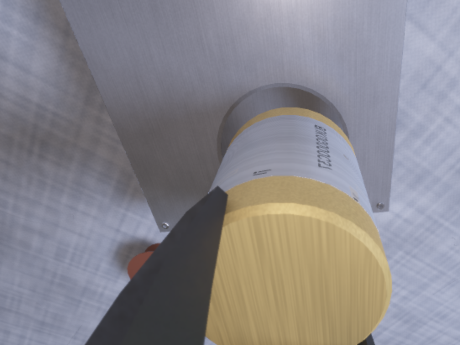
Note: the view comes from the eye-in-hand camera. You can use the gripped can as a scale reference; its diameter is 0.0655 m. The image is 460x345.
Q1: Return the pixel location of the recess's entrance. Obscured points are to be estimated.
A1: (283,152)

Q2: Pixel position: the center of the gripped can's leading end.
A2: (290,174)

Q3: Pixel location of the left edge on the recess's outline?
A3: (221,152)

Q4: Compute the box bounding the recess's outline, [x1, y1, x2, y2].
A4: [220, 87, 345, 204]

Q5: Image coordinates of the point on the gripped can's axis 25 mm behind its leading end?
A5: (289,198)

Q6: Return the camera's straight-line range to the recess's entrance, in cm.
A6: 20.8 cm

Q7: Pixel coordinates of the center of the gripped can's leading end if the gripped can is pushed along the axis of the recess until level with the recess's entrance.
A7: (290,155)

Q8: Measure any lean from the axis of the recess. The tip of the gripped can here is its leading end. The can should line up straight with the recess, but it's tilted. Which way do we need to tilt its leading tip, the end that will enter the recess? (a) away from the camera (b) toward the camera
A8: b

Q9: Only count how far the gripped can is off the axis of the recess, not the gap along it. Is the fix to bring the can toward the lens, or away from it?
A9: Toward the lens, 1 mm.

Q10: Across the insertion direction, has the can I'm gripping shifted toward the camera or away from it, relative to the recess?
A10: It has shifted away from the camera.

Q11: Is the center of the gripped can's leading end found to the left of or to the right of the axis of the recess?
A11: right

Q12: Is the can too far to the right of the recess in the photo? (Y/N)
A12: Y

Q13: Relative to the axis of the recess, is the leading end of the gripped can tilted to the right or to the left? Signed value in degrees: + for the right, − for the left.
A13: 2

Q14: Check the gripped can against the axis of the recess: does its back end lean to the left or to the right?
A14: left
